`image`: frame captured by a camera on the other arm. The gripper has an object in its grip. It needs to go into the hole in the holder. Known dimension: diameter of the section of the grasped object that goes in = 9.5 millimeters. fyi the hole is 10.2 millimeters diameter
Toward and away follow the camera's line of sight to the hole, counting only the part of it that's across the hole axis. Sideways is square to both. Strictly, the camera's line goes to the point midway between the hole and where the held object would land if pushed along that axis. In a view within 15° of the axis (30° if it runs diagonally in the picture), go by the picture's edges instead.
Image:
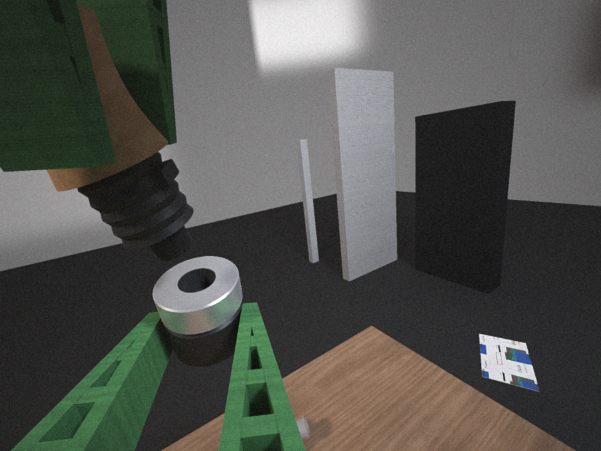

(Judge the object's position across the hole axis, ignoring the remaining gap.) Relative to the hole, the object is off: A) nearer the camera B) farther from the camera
A
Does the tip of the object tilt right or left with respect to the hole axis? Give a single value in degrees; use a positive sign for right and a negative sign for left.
14.9
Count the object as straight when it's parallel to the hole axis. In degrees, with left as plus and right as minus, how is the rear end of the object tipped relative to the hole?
+14.9°
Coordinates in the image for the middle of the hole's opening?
(197, 279)
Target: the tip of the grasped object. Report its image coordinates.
(175, 248)
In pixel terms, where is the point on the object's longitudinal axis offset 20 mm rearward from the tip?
(127, 179)
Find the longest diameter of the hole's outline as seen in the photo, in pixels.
39 px
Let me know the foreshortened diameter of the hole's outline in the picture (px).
22 px
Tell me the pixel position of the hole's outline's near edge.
(200, 290)
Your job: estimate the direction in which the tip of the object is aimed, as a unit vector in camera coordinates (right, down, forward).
[0.29, 0.80, 0.53]
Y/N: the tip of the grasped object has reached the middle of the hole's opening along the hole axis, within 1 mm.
No
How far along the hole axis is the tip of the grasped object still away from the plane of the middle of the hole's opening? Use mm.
12.8 mm
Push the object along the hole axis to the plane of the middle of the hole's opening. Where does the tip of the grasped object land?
(187, 287)
